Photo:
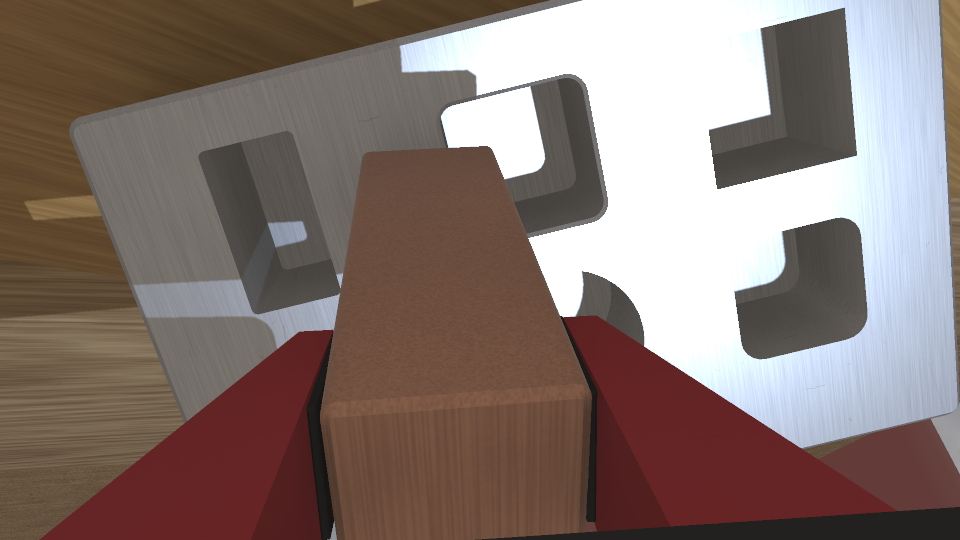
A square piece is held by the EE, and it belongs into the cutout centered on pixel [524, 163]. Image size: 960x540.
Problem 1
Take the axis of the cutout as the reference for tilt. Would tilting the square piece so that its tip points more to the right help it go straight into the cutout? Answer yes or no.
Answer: yes
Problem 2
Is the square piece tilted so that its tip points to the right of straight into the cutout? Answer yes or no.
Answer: no
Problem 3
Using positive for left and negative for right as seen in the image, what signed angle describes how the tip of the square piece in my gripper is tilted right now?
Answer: 2°
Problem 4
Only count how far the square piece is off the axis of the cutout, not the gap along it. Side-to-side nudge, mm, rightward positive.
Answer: 22.9 mm
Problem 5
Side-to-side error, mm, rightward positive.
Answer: -22.9 mm
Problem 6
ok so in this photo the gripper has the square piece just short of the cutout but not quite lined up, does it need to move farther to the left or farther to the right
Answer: farther to the right
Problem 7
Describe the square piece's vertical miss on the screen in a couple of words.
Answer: Too far down
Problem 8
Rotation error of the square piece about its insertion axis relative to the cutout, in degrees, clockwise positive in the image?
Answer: +11
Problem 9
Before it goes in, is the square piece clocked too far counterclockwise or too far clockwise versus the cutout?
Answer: clockwise
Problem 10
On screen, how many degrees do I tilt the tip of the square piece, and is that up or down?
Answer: 8°, down
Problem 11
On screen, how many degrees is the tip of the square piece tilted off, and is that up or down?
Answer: 8°, up
